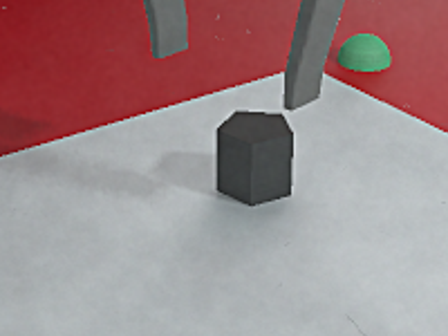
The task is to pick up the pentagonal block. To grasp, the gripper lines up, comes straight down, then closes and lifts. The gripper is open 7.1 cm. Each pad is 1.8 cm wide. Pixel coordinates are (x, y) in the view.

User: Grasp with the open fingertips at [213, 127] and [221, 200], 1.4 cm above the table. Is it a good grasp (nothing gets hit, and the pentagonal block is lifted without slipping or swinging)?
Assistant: No
